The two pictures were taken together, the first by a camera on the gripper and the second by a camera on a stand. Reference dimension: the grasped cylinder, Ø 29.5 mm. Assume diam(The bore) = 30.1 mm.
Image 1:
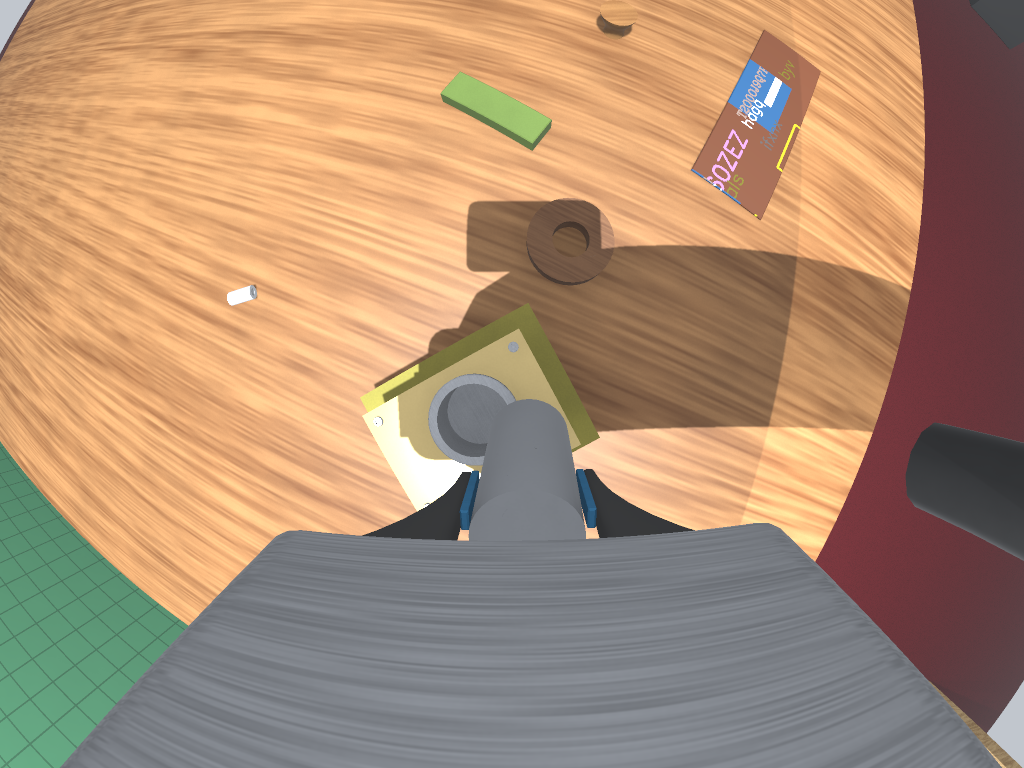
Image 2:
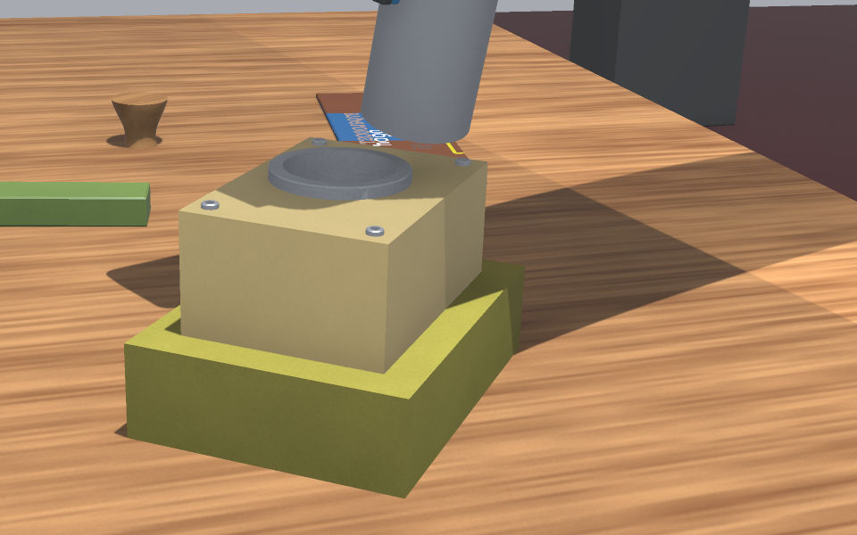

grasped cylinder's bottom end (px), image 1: (529, 435)
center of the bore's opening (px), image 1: (473, 420)
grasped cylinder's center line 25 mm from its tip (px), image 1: (528, 467)
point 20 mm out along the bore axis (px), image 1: (467, 430)
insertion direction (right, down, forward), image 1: [0.04, -0.08, 1.00]
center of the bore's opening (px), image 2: (340, 165)
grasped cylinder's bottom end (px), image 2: (415, 118)
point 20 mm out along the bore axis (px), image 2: (342, 90)
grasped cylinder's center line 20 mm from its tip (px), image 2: (429, 48)
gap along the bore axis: 11 mm
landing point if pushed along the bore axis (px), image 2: (413, 156)
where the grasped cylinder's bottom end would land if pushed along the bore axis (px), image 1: (528, 430)
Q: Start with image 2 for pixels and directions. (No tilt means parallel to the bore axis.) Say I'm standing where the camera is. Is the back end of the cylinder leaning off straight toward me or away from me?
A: Toward
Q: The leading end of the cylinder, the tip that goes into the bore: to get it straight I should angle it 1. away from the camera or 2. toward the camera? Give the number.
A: 2
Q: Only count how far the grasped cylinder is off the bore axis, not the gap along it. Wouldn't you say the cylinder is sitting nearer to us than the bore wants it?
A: No
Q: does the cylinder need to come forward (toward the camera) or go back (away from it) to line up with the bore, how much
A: forward, 11 mm
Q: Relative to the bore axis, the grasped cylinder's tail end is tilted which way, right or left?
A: right
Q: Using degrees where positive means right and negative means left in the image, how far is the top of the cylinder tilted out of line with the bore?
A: 8°
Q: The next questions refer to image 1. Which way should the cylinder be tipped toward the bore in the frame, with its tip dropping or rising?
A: dropping
